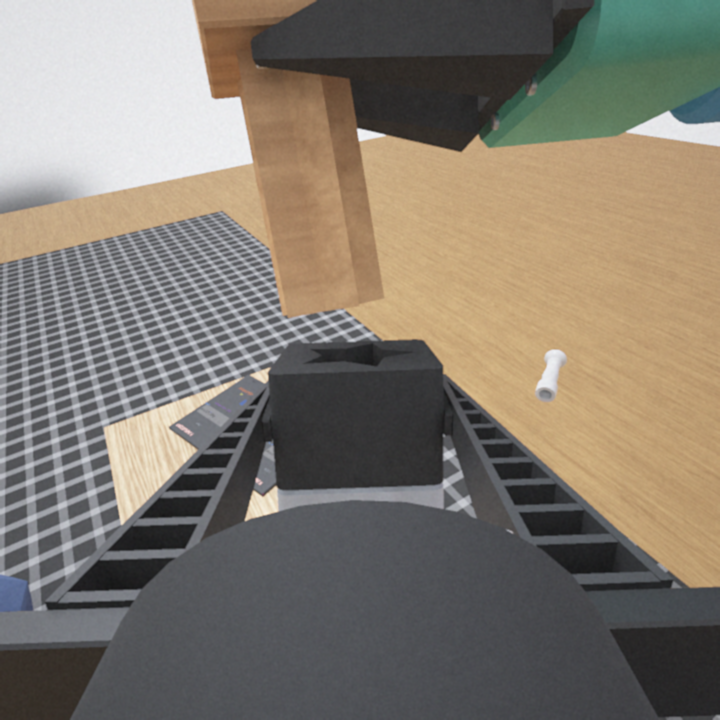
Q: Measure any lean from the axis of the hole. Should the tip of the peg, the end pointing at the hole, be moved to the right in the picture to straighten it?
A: No
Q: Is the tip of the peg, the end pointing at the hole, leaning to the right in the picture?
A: Yes
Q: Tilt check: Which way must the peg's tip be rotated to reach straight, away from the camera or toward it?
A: The tip must be rotated 3° away from the camera.
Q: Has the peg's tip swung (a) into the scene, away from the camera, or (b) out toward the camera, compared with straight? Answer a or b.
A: b
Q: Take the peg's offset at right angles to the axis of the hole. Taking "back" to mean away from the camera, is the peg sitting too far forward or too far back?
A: too far back
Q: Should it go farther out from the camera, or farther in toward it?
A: Farther in toward the camera, 4.3 mm.
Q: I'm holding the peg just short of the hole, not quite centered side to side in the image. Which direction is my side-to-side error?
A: Leftward.
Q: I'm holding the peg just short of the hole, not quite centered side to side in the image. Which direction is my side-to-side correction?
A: Rightward.
